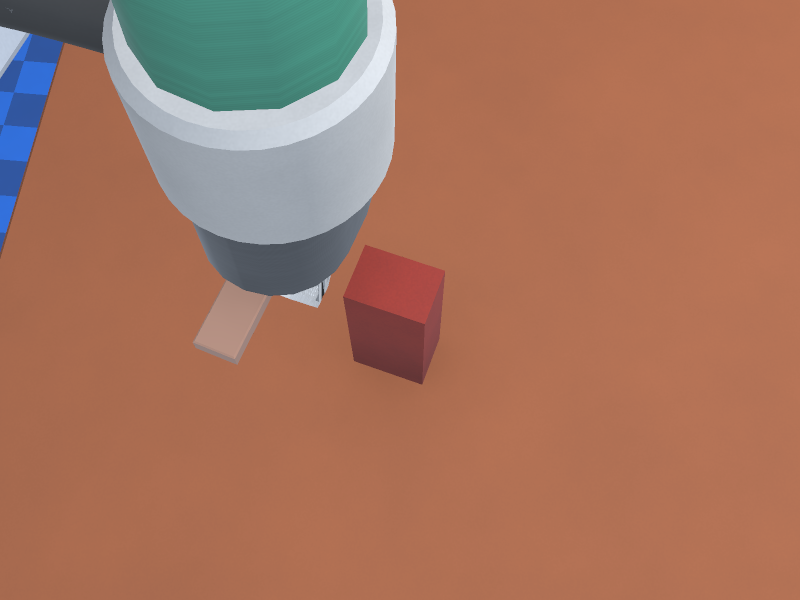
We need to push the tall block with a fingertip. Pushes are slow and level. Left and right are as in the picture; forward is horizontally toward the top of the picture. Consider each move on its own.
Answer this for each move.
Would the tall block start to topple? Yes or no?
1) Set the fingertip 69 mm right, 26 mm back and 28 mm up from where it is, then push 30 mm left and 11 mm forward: Yes
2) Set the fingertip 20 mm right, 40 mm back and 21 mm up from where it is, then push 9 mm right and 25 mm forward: Yes
